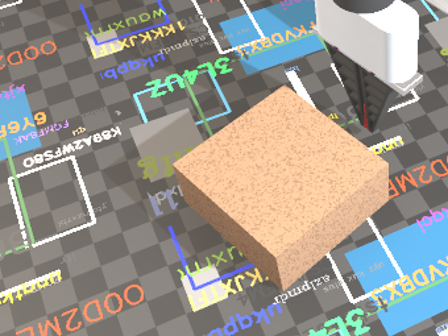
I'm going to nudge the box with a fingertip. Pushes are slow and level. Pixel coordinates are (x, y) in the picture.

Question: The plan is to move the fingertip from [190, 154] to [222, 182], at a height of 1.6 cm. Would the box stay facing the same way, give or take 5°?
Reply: No.
